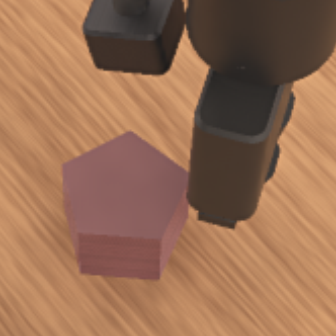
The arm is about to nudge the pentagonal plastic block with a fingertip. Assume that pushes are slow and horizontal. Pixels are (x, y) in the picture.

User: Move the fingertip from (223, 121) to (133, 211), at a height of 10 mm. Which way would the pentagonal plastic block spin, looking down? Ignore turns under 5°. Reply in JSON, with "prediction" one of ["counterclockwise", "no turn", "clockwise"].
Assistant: {"prediction": "no turn"}
